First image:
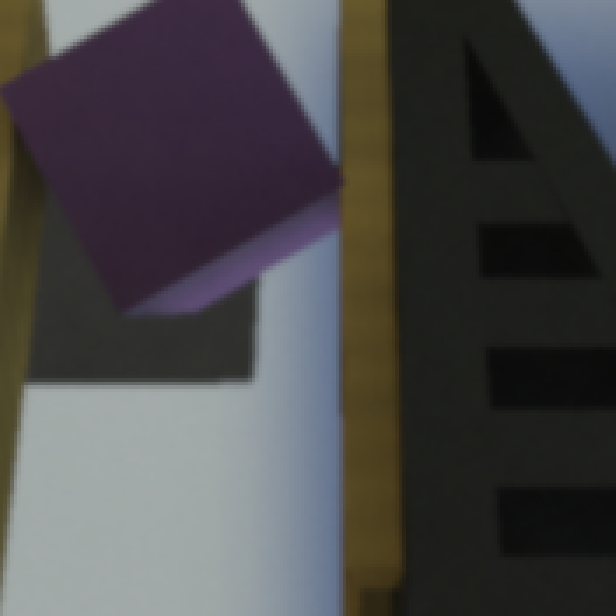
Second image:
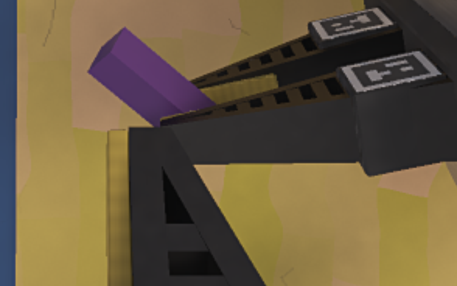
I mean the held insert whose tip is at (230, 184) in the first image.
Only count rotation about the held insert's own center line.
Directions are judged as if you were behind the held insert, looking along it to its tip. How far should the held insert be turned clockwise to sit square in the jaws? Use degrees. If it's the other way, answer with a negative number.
+30
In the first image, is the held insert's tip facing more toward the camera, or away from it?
Away
